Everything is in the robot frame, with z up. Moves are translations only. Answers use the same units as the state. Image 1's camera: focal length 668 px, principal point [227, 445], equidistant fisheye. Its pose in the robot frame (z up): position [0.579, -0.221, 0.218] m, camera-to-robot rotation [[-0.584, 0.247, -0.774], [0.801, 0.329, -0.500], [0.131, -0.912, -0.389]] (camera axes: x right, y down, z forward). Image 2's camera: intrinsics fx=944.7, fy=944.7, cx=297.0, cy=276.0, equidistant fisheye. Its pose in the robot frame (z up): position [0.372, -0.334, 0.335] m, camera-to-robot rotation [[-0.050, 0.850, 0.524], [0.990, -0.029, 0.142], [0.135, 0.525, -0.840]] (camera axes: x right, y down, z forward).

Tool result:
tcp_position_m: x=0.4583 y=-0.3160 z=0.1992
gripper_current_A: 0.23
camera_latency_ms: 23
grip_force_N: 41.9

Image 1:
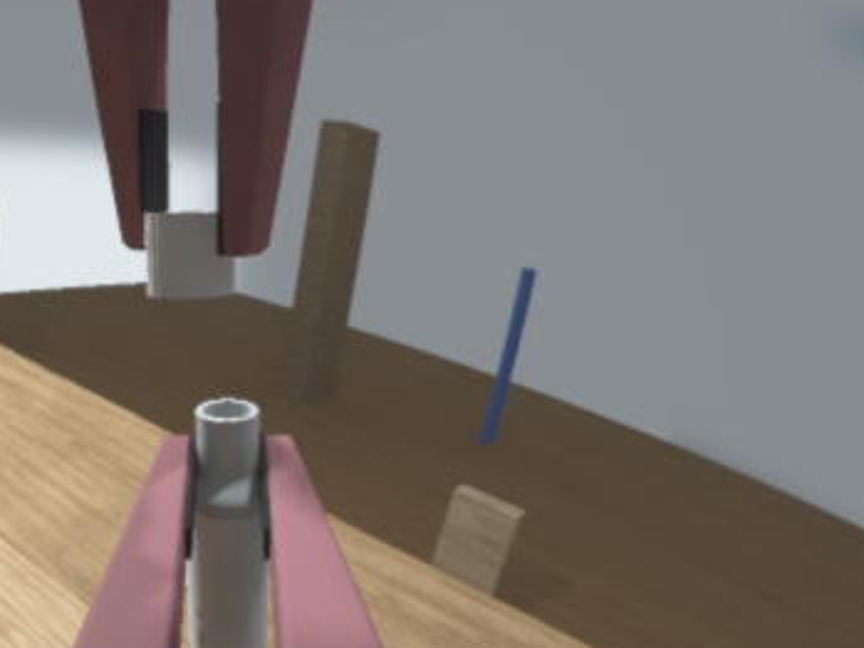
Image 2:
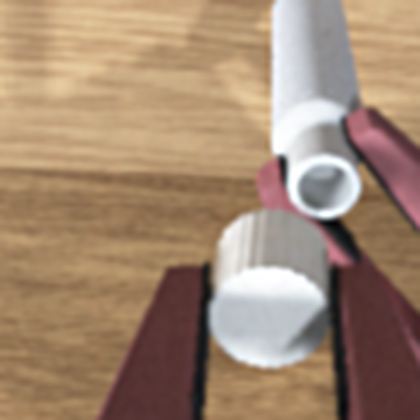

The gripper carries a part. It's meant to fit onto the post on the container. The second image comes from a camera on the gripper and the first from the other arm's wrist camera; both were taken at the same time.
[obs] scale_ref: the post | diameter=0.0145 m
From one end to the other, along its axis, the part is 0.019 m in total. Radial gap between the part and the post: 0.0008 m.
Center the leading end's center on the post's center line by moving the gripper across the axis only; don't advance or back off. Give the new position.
x=0.4590 y=-0.3055 z=0.2003
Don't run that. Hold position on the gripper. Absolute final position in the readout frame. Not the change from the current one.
x=0.4583 y=-0.3160 z=0.1992
